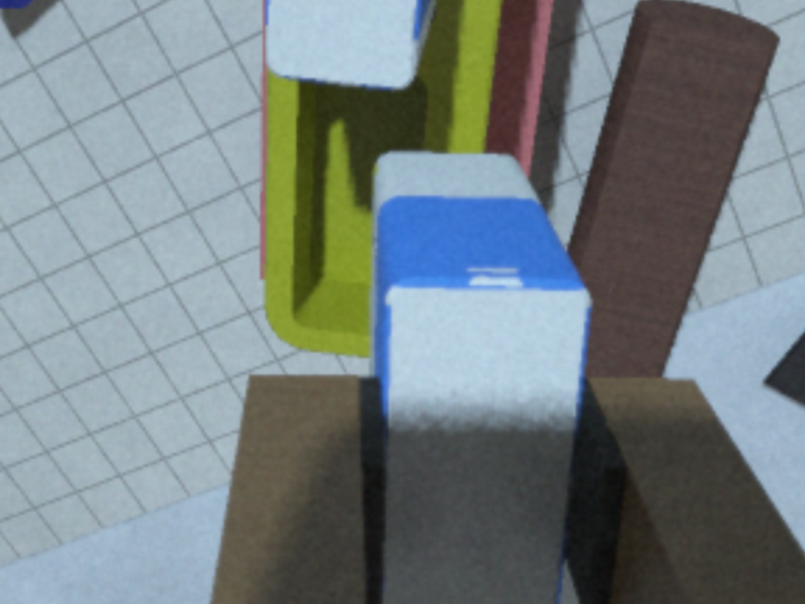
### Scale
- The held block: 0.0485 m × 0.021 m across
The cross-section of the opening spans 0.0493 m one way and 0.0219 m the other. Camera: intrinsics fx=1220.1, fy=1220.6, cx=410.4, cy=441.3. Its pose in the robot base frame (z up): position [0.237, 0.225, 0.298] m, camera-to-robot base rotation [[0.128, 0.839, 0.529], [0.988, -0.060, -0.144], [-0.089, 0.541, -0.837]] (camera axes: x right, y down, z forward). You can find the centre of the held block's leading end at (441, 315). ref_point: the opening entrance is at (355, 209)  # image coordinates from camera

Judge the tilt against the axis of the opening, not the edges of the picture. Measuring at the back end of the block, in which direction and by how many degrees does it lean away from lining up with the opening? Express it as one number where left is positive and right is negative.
-6°

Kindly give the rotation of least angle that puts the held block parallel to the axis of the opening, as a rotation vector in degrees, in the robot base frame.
[9, 5, 0]

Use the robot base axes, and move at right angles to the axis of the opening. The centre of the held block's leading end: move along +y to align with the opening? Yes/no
No

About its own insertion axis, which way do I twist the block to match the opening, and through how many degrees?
Clockwise, through 3 degrees.

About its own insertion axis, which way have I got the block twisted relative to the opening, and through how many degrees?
Counterclockwise, through 3 degrees.

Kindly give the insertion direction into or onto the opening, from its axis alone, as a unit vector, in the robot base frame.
[0.00, 0.00, -1.00]

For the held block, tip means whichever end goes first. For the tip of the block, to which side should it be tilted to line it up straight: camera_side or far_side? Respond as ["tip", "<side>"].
["tip", "camera_side"]

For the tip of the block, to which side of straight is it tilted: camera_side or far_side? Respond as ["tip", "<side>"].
["tip", "far_side"]

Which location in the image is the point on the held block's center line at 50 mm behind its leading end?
(473, 472)

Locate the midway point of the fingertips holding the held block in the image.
(469, 449)

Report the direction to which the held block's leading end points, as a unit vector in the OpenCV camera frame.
[-0.05, -0.45, 0.89]

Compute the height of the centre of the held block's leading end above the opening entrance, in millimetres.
38.5 mm

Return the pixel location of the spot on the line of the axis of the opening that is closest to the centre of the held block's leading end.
(323, 307)
